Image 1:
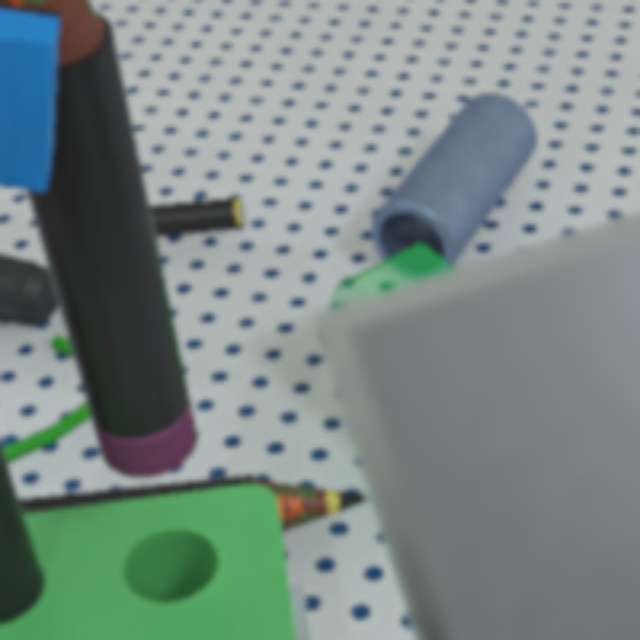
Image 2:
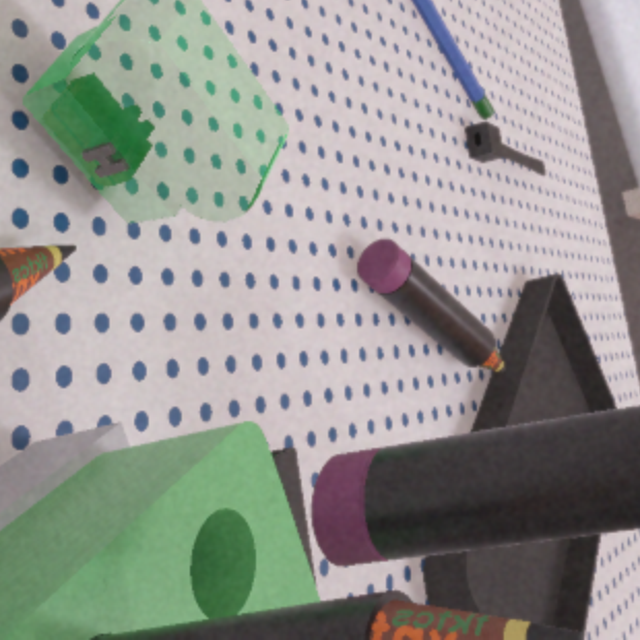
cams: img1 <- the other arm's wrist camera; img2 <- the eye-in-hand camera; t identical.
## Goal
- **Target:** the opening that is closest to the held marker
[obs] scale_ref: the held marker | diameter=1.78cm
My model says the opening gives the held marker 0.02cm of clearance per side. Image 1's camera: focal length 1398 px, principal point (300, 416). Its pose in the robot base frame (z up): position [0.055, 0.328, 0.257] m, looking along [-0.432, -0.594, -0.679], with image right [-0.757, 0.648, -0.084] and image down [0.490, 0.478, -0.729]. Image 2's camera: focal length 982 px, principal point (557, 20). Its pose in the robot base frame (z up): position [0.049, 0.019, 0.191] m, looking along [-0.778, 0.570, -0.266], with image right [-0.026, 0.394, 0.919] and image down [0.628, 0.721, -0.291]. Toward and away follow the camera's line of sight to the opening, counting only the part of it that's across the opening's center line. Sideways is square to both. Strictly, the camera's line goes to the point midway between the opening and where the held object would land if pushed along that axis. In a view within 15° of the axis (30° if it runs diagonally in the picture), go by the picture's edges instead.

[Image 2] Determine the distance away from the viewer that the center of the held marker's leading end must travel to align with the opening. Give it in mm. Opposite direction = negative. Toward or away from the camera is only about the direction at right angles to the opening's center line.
+2.5
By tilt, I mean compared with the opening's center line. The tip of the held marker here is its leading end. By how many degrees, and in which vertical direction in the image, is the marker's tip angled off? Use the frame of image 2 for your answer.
2° up
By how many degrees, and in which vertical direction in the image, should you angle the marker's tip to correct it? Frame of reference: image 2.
2° down
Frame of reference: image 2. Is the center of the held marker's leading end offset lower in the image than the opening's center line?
No
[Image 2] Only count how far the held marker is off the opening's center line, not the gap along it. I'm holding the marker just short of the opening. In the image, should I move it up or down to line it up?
down
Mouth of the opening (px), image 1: (170, 565)
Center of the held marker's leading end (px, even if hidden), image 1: (150, 445)
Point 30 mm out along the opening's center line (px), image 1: (145, 452)
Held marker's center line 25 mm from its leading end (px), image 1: (124, 342)
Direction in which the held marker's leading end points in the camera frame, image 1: [0.09, 0.71, 0.70]
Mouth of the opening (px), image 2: (224, 563)
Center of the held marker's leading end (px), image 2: (336, 509)
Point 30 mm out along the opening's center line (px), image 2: (367, 538)
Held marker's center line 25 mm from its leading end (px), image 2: (465, 490)
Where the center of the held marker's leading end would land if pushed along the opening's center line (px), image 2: (215, 532)
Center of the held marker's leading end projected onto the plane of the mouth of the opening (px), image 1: (171, 541)
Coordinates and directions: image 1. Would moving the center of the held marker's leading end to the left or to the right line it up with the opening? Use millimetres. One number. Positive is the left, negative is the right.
+1.0
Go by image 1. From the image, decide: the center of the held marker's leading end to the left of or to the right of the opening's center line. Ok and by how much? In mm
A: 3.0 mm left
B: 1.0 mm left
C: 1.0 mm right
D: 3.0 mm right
C
